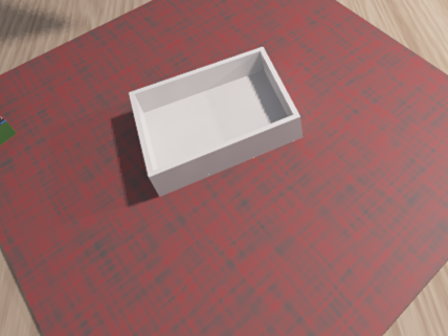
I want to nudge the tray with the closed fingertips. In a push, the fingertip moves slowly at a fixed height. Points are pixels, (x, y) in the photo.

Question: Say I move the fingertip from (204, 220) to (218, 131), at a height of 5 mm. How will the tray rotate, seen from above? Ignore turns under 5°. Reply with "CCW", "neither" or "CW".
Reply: neither

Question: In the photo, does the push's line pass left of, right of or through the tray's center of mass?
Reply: Through it
